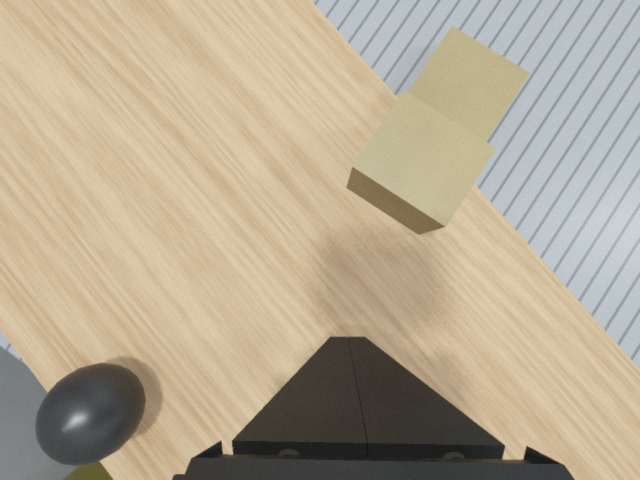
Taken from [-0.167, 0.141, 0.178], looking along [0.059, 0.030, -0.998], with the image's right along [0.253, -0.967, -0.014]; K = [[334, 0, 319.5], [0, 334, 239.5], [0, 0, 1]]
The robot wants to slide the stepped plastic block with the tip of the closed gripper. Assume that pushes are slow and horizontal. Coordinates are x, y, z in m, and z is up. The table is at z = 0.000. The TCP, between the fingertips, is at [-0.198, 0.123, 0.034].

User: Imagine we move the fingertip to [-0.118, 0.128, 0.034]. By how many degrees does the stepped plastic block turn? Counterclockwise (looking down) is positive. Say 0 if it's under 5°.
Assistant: -10

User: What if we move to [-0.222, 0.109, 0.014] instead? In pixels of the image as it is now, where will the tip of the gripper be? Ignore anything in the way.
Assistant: [360, 391]

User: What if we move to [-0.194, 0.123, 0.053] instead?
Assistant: [353, 346]
